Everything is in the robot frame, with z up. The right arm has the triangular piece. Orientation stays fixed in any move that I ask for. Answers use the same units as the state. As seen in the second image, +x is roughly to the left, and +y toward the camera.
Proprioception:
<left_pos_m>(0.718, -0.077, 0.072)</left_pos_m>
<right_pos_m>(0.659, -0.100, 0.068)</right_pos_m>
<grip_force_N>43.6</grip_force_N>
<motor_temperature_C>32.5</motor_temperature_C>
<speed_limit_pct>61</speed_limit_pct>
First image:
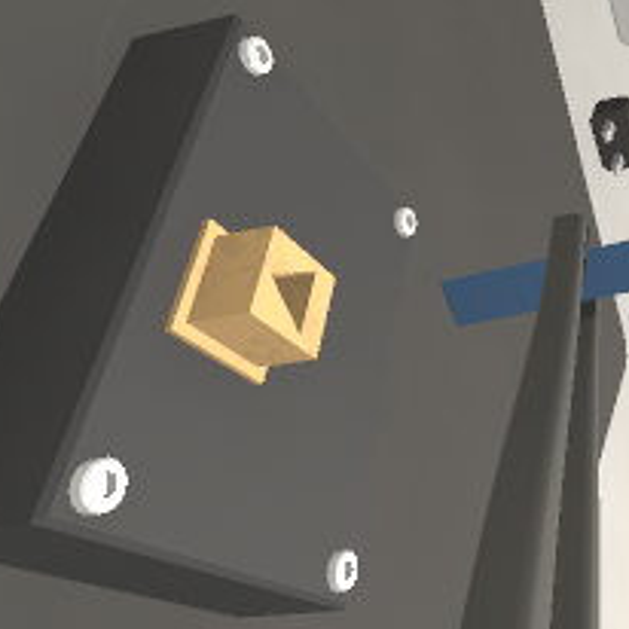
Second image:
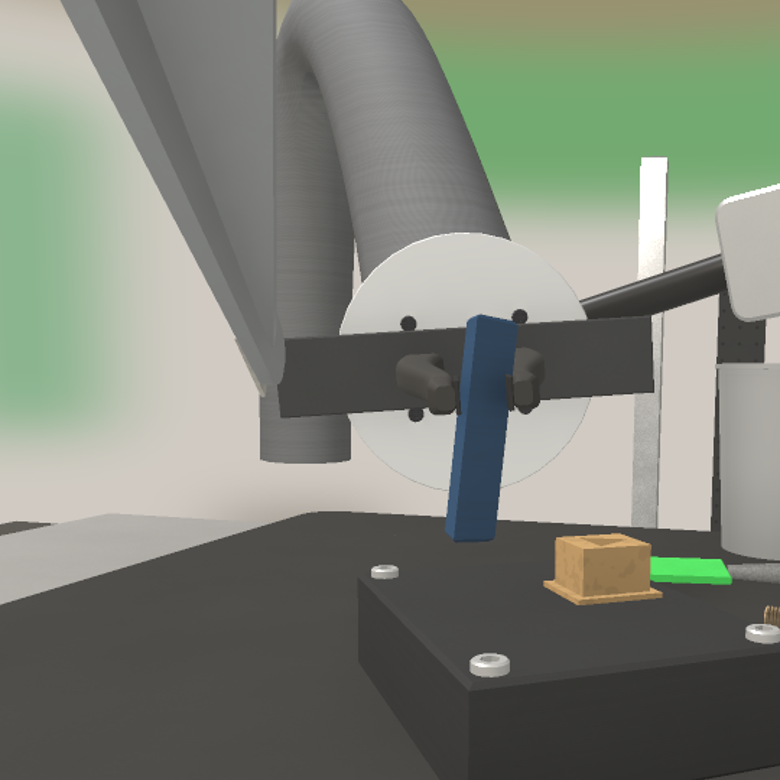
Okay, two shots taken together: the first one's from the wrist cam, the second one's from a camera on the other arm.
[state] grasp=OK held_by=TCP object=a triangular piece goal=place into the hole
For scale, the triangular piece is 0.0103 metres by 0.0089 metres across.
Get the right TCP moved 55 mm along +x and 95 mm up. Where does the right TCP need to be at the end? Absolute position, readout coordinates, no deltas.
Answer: (0.714, -0.100, 0.163)
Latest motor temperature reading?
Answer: 32.5 C
